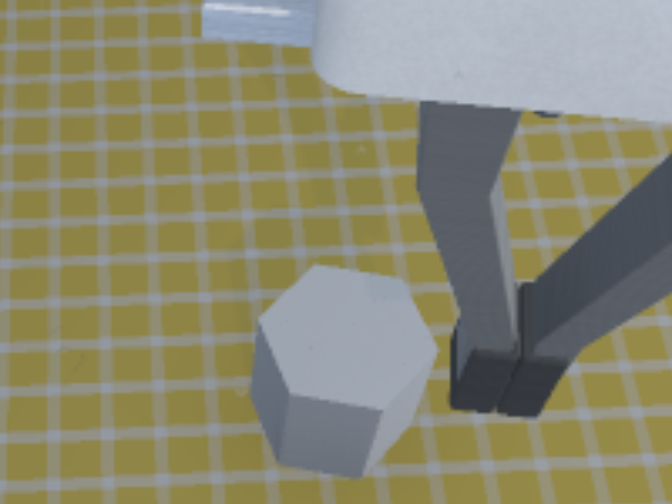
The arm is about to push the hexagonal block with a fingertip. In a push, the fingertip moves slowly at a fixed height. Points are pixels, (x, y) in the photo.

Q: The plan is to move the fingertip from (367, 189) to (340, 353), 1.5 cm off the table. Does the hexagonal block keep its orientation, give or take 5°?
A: Yes

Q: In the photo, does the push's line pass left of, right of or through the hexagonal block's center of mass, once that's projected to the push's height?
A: Through it

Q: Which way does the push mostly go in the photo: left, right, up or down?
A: down
